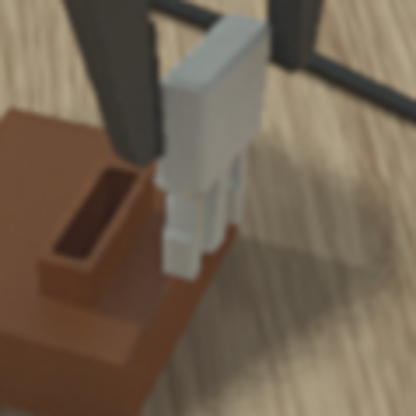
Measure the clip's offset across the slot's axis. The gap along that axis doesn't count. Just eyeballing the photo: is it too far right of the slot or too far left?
It's too far right.
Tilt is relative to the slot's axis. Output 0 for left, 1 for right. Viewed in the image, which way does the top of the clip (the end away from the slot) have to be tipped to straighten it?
0
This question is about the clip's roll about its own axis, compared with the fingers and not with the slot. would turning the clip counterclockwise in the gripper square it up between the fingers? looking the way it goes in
no
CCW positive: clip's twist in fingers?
+21.7°
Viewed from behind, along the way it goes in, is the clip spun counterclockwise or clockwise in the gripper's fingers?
counterclockwise
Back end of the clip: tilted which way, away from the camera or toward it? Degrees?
Away from the camera, 9.1°
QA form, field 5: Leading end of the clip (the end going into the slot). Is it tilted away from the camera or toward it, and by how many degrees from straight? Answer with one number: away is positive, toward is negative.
-9.1°
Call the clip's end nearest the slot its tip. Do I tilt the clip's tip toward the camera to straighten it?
No.
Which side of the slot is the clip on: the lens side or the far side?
the lens side
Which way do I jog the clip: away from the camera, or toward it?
away
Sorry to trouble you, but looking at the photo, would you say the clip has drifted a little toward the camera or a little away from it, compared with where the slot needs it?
toward
